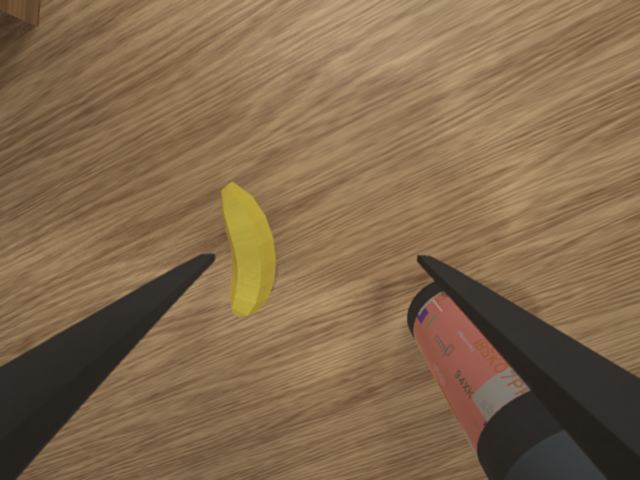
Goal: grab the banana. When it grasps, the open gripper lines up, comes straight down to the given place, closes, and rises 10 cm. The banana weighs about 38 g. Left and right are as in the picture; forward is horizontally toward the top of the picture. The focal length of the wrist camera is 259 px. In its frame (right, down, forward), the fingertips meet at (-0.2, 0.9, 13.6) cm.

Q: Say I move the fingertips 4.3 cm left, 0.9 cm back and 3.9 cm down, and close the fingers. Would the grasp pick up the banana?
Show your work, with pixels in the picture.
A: Open fingertips: (175, 247) and (332, 248)
Their height above the table: 0.7 cm
Way in: clear.
The fingers overlap it by 1.8 cm from their tips.
Width at the pads: 2.8 cm
Once gripped, the pads press on it head-on.
Weight: about 38 g
Center of mass: (248, 258), 0.6 cm horizontally from the middle of where it's gripped
The pads can hold that.
Answer: Yes.

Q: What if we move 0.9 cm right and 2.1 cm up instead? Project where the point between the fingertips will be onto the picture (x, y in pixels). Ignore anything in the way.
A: (336, 274)

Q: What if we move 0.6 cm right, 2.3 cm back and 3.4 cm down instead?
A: (325, 270)

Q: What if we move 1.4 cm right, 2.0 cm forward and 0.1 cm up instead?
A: (344, 220)

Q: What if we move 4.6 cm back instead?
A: (316, 330)
